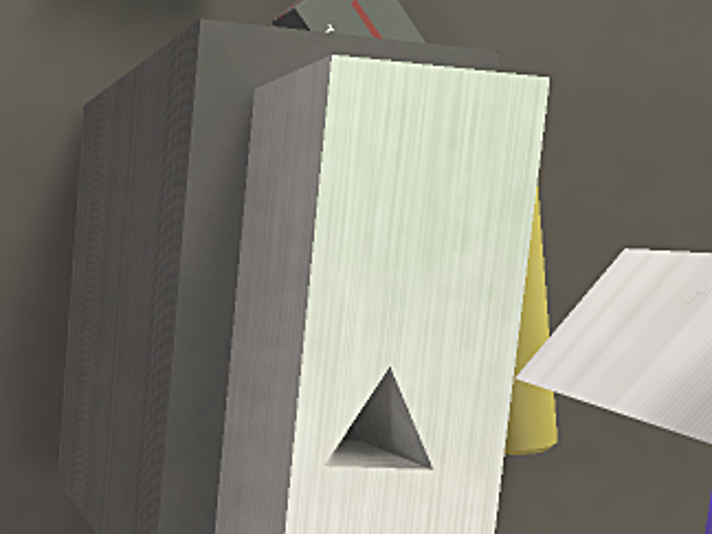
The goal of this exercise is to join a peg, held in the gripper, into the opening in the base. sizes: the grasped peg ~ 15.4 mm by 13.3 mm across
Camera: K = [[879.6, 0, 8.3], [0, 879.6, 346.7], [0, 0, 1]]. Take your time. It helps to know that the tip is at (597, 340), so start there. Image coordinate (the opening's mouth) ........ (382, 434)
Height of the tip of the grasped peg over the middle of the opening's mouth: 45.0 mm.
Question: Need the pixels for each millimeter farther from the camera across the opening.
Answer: 6.1

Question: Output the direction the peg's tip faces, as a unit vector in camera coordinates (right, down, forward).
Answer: [0.03, -0.15, 0.99]

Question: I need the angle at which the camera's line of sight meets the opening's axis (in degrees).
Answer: 33

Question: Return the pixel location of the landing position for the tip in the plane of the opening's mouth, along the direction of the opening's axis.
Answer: (353, 310)

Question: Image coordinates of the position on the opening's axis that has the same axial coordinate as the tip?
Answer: (634, 526)

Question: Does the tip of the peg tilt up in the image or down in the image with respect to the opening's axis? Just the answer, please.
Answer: Up

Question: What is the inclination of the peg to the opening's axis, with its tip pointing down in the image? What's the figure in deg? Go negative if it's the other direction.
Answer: -5

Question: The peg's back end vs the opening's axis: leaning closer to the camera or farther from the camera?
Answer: Closer

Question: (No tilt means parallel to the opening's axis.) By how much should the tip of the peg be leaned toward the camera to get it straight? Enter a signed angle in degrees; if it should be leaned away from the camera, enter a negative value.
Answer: 9°

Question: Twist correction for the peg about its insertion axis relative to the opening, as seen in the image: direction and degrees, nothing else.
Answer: counterclockwise 2°

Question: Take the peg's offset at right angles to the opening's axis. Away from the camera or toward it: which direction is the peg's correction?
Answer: Away from the camera.
